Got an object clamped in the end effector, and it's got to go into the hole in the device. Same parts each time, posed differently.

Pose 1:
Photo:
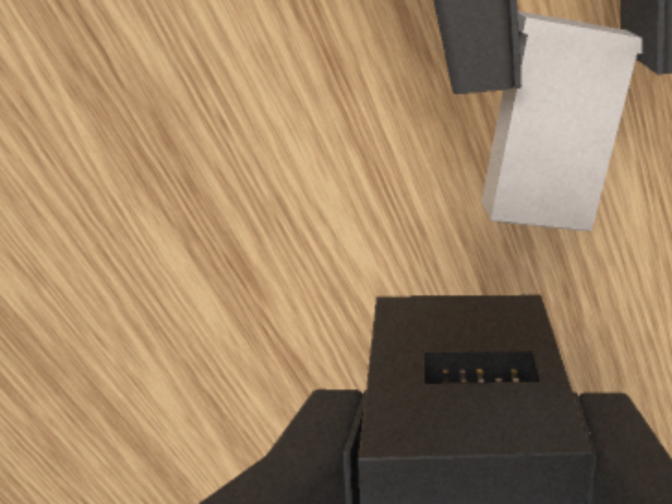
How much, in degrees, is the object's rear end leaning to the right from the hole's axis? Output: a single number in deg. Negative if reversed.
8
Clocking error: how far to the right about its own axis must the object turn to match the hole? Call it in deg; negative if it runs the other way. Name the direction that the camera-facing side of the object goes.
-6
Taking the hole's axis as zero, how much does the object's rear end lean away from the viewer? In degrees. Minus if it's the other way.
2
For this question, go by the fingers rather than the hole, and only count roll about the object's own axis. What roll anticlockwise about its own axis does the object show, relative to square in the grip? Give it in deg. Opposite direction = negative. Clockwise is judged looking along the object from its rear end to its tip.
6
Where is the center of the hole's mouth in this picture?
(480, 366)
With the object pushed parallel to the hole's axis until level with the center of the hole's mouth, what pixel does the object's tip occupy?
(528, 321)

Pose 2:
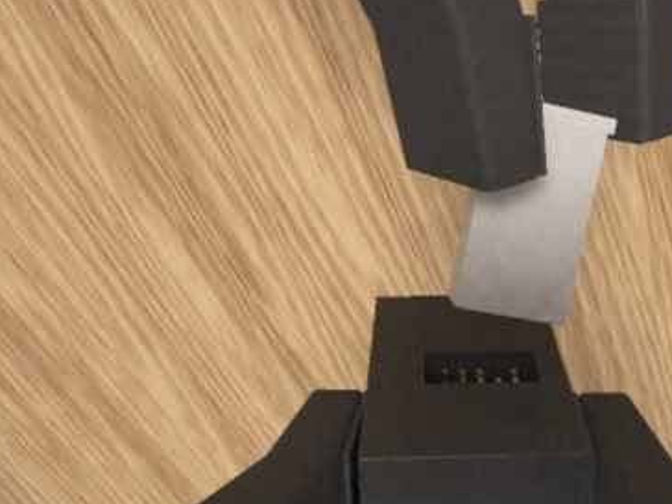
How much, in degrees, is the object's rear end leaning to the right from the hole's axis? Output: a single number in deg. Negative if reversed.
9
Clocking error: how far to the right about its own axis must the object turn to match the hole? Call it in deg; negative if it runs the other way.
-3
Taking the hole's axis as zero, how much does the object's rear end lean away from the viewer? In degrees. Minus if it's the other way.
18
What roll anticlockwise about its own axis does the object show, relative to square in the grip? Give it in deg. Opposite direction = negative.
-28
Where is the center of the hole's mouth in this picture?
(480, 366)
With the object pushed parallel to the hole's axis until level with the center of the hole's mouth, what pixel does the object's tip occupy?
(502, 366)

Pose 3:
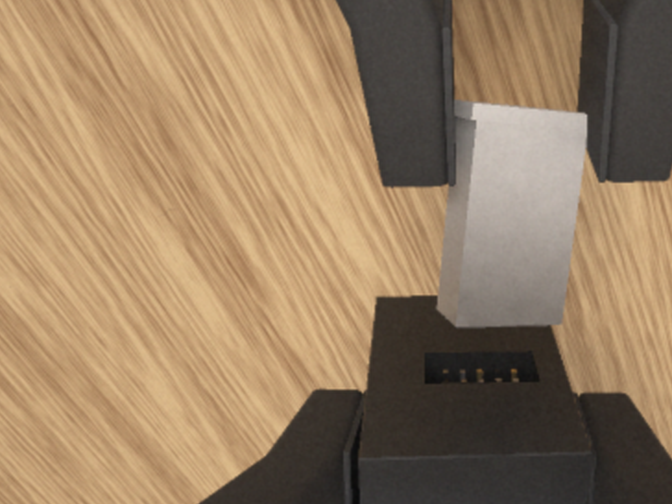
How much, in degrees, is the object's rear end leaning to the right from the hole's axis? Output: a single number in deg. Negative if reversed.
4
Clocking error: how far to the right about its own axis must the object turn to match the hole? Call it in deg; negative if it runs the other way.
-17
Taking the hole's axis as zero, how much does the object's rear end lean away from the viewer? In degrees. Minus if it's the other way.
12
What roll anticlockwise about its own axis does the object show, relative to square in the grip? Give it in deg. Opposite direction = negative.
21
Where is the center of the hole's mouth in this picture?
(480, 366)
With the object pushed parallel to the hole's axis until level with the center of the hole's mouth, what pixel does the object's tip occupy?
(496, 373)

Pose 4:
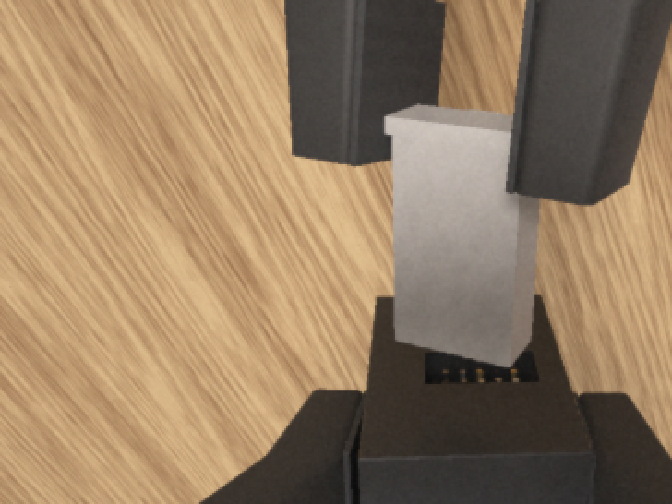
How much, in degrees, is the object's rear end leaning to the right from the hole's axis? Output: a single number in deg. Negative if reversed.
0
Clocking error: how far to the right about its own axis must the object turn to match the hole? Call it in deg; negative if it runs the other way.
27
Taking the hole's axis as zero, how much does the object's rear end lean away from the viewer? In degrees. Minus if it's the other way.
2
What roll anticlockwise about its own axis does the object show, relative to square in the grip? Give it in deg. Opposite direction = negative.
0
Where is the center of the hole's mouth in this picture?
(480, 366)
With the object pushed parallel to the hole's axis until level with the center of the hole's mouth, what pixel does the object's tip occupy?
(461, 405)

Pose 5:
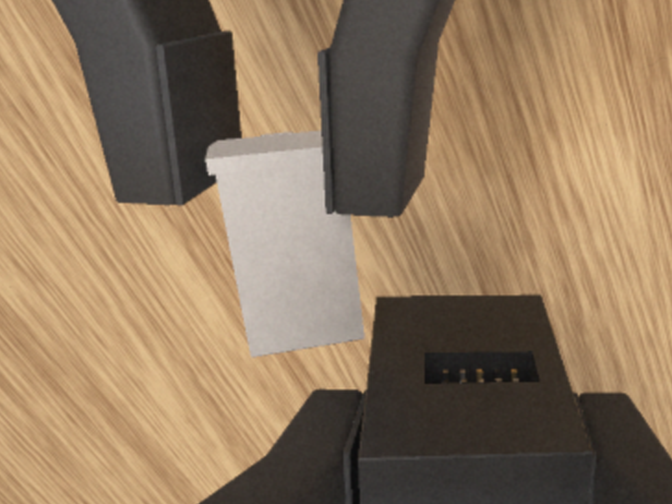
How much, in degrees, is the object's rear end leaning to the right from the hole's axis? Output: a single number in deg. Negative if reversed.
-4
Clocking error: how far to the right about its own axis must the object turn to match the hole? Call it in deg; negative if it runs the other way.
-10
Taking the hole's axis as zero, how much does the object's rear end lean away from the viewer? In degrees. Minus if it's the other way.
0
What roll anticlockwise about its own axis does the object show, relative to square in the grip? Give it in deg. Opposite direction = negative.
20
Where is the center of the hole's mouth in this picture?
(480, 366)
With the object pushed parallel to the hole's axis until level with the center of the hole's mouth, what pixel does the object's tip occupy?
(309, 356)

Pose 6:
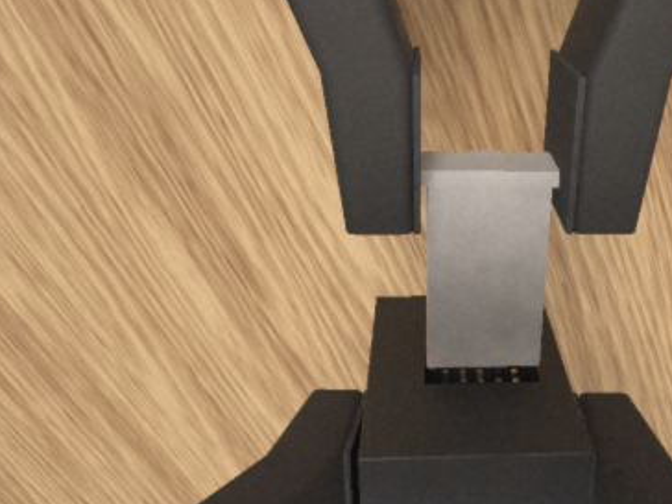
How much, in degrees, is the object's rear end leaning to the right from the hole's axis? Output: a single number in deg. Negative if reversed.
0
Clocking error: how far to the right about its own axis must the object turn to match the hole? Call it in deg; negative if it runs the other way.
0
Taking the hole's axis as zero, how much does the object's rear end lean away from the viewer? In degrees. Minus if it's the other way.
0
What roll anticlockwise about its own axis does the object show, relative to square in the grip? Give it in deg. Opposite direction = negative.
0
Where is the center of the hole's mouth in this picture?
(480, 366)
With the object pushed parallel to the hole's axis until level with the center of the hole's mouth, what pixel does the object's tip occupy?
(480, 366)

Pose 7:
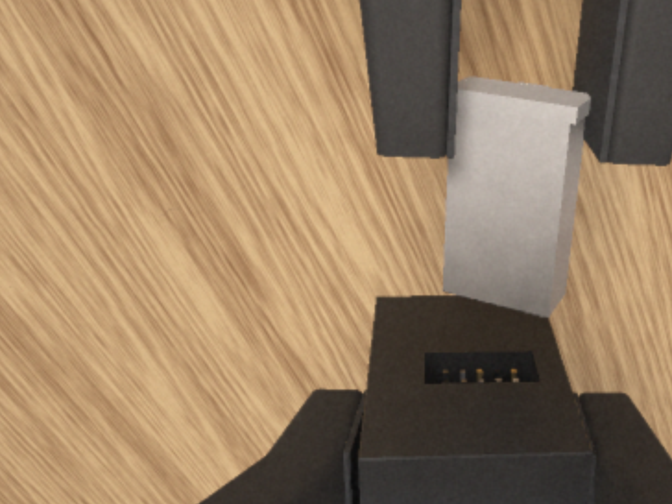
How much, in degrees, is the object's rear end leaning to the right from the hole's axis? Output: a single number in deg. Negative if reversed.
2
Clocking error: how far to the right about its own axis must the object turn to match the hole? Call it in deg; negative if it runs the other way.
27
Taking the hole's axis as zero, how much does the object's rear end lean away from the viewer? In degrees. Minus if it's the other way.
-1
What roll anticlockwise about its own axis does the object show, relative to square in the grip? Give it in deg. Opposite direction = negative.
-27
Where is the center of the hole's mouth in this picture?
(480, 366)
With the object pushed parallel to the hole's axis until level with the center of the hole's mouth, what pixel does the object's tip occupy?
(500, 361)
